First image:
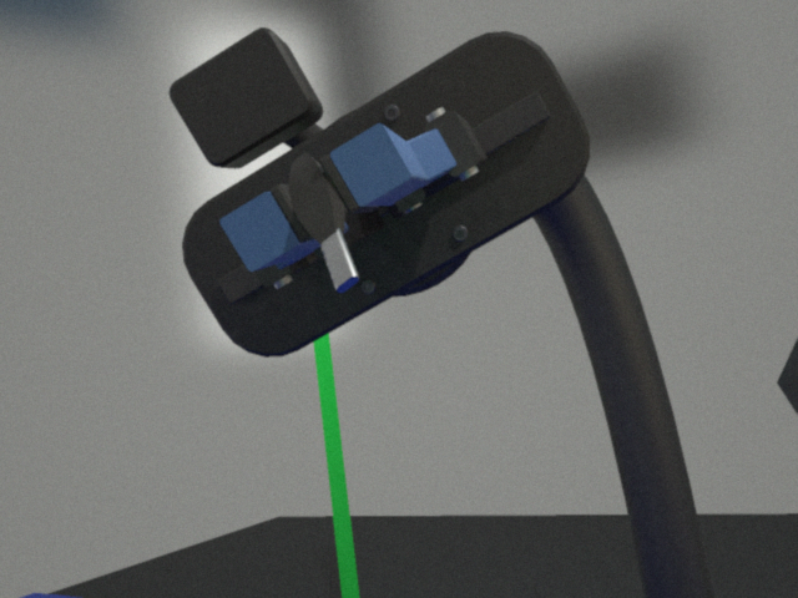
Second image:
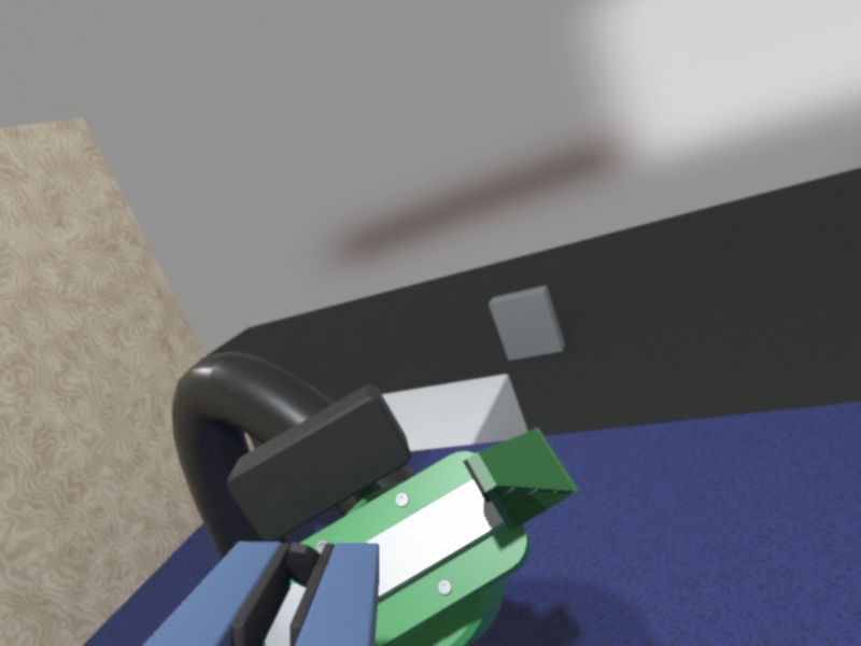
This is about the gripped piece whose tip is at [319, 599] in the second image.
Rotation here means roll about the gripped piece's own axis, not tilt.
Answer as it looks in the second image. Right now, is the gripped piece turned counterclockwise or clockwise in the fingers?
clockwise

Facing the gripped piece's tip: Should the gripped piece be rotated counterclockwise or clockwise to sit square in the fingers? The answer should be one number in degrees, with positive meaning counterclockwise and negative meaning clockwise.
-10.0

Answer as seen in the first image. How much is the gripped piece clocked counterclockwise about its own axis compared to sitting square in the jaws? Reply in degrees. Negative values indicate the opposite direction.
10.0
